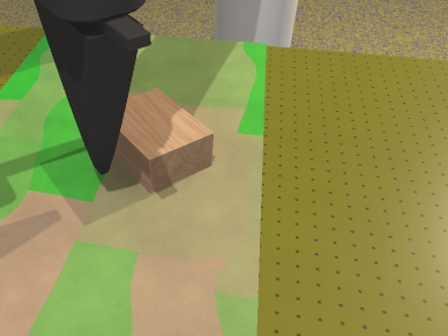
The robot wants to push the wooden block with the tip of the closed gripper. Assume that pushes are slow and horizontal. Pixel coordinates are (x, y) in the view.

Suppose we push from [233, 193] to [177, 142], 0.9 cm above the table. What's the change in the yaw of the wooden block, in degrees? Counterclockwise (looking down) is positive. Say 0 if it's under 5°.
15
